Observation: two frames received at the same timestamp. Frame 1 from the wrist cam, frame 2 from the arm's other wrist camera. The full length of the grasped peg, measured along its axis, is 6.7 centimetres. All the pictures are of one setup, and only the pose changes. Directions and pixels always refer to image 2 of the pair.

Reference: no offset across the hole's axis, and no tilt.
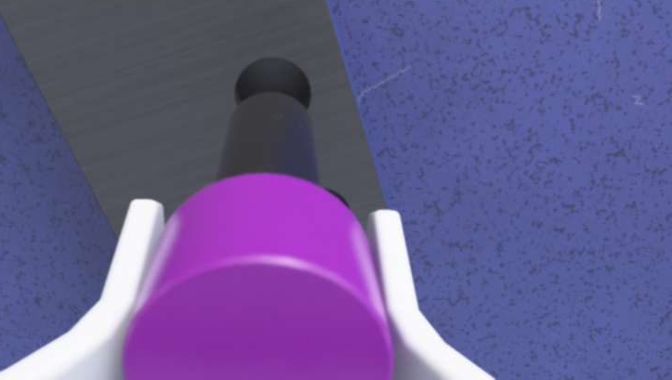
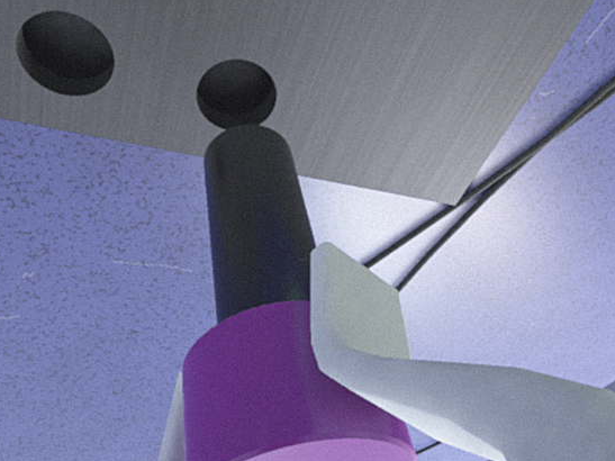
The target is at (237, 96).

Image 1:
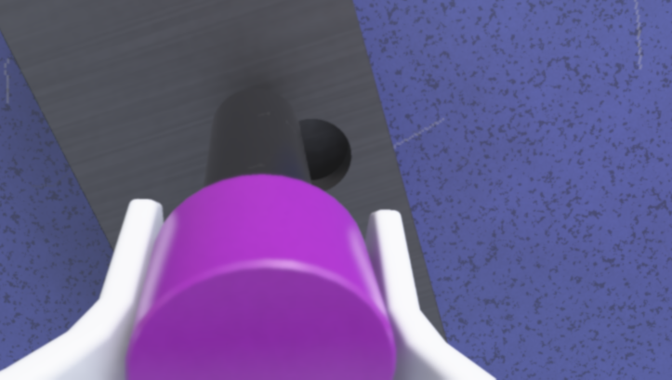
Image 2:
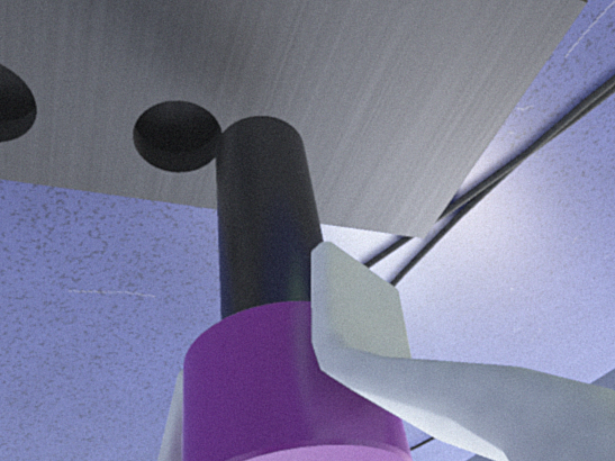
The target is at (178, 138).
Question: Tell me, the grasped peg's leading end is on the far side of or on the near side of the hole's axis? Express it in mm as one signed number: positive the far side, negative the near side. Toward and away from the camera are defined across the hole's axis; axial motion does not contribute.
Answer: -3
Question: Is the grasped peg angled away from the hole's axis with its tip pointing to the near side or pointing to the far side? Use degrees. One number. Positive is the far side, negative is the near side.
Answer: 0
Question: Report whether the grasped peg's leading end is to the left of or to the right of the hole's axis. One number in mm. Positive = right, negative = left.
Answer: 16
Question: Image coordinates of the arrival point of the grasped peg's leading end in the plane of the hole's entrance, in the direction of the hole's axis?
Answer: (253, 120)
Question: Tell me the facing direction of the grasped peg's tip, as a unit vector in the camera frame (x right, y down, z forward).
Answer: [-0.15, -0.74, 0.66]

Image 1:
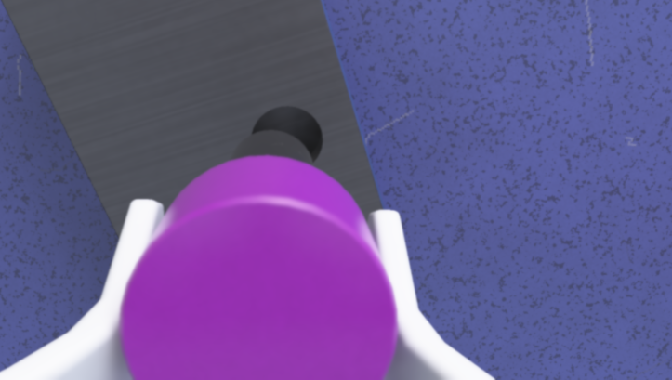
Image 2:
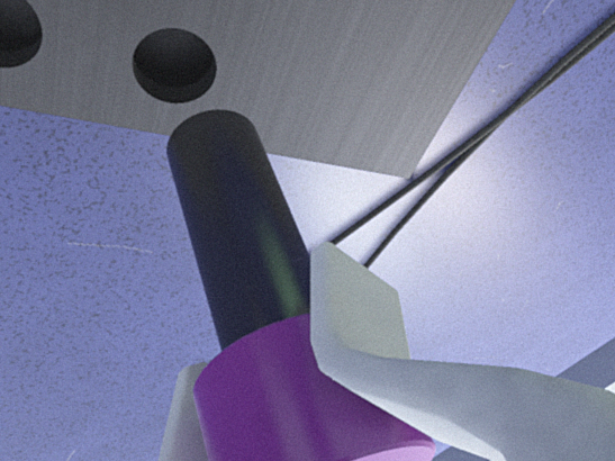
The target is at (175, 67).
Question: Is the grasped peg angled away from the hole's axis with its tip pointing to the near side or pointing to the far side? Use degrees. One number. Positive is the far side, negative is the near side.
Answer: -6
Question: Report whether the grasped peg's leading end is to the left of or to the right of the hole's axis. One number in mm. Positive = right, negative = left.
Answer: 6
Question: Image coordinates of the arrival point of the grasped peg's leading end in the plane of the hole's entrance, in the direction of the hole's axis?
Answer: (199, 65)
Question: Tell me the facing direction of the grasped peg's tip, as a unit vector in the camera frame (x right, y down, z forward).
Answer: [-0.34, -0.77, 0.54]

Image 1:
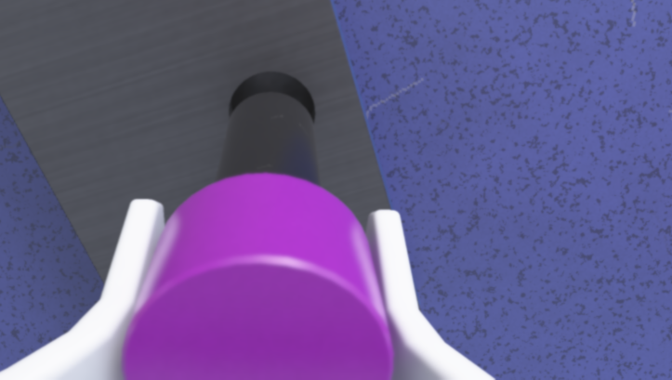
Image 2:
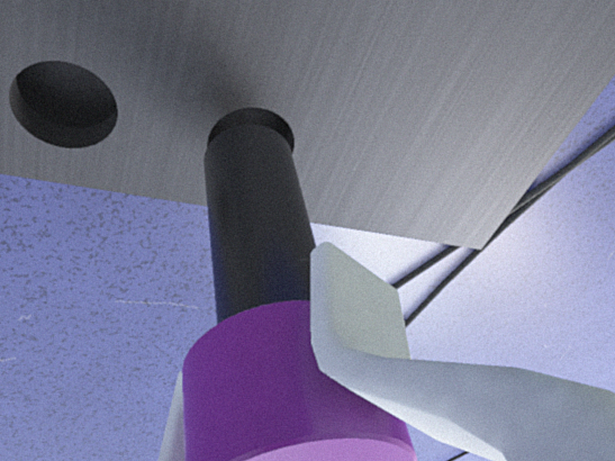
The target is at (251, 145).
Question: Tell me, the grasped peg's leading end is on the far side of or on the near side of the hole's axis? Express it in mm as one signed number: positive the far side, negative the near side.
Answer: -1
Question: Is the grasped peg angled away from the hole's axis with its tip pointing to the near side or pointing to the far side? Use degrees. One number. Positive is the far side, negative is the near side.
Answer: 0
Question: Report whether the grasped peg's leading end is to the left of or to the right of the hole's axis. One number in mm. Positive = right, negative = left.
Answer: -1
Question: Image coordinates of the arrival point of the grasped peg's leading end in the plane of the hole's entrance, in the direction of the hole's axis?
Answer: (245, 141)
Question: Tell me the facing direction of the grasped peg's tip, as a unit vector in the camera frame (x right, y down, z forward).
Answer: [-0.20, -0.71, 0.67]
